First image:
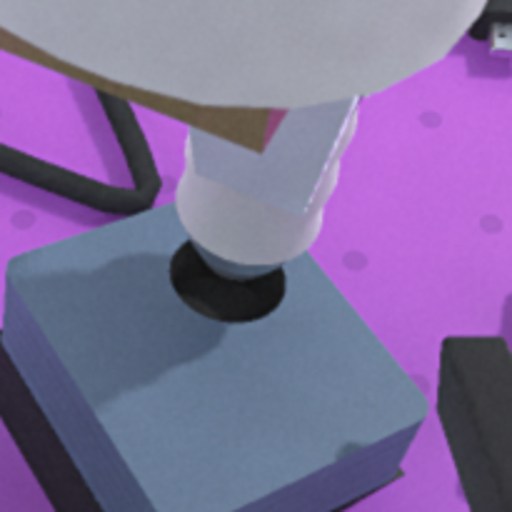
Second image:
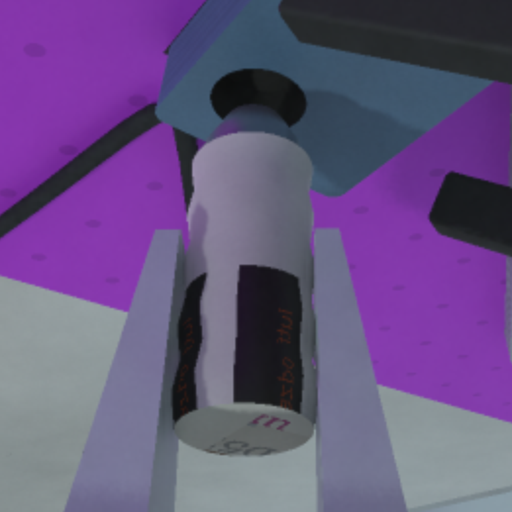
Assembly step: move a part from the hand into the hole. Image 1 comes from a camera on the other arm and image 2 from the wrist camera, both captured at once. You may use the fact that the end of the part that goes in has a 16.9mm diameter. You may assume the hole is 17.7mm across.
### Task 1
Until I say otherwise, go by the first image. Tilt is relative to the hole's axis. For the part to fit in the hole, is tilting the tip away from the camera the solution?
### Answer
No

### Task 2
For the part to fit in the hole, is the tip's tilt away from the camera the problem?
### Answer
Yes
